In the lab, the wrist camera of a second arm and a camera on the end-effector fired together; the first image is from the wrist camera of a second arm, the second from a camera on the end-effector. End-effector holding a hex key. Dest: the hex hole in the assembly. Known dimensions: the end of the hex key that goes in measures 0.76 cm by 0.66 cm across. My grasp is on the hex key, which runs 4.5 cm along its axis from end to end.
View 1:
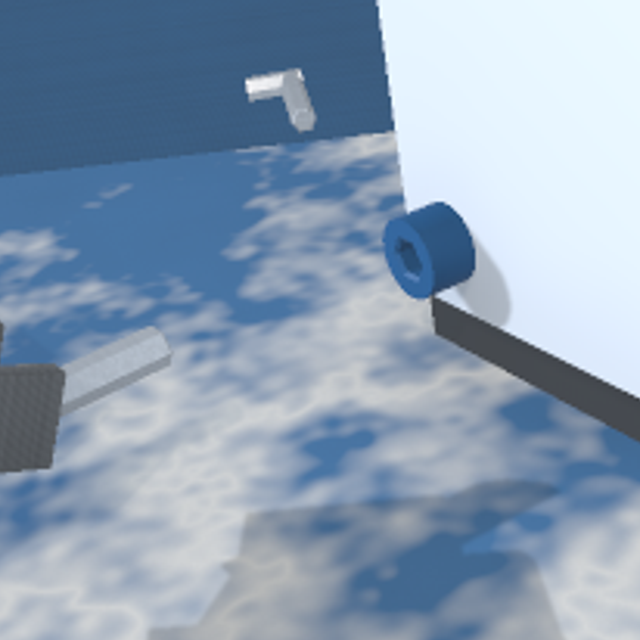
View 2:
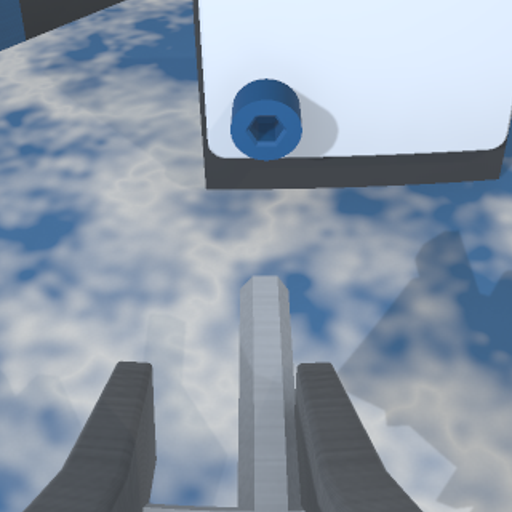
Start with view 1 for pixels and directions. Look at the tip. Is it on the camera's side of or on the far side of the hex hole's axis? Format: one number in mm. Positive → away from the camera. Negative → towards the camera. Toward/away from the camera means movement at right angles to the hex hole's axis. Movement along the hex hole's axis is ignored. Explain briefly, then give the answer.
View 1: tip at (162, 344), hex hole at (407, 259)
View 2: tip at (264, 287), hex hole at (266, 131)
Let g be the gap along the axis, d the offset away from view 1's camera, and s the offset downward in view 1
s ≈ -2.9 mm
In view 1 it looks 44.6 mm out along the axis: 0.87 g + 0.48 d = 44.6
In view 2 it looks -0.1 mm across the axis (right is positive): -0.88 d + 0.48 s = -0.1
Solving: g = 52.1 mm, d = -1.5 mm
Final answer: -1.5
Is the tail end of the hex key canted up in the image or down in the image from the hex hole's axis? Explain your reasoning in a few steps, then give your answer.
Tip at (162, 344)
10 mm back along its center line: (111, 368)
If it were straight, that would be at (110, 365)
The difference has a component of 2.6 px down in the image
At about 5.95 px/mm, that's 2.6 / 5.95 = 0.4 mm
Its tail end leans asin(0.4 / 10) = 2° that way, so its tip points up in the image
Final answer: down
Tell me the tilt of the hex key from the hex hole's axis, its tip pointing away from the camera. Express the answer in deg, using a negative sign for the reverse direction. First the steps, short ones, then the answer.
If it were straight, the hex key would be seen about 72° from end-on
It's seen about 71° from end-on
Its tail end leans 72 - 71 = 1° towards the camera, so its tip points away from the camera
Final answer: 1
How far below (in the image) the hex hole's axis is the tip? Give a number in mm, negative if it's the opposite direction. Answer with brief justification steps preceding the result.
Tip at (162, 344), hex hole at (407, 259)
Gap along the axis ≈ 51.9 mm
Pushed straight in, it lands at (405, 244)
Its miss has a component of 15.2 px up in the image
Scale that way ≈ 5.3 px/mm
Offset = 15.2 / 5.3 = 2.9 mm
Final answer: -2.9
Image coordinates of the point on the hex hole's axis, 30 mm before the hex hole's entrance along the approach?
(273, 315)
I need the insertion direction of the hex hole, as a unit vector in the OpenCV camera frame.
[0.80, -0.39, 0.45]
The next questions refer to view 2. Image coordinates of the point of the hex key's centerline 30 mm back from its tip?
(268, 455)
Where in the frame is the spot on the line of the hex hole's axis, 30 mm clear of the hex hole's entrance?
(265, 216)
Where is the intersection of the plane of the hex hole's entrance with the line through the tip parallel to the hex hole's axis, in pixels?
(265, 119)
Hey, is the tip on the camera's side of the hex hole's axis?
yes
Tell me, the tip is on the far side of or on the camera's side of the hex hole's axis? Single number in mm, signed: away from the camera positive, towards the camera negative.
-3.2
